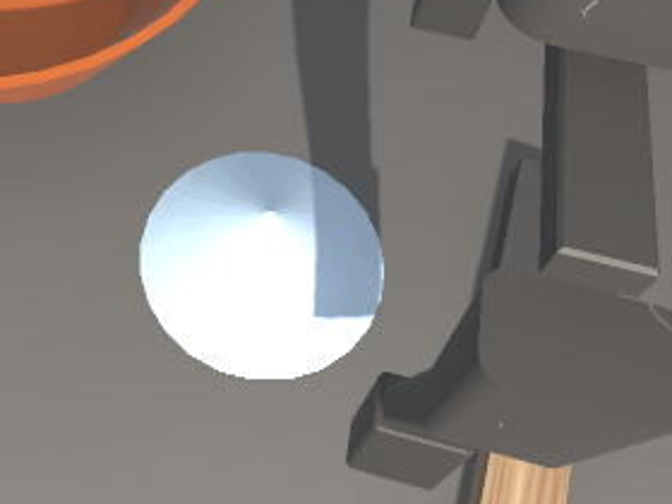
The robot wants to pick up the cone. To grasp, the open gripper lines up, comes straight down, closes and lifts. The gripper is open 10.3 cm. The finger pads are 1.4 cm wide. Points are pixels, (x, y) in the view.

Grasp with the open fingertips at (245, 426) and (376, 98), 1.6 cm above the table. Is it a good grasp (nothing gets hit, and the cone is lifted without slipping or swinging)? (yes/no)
no
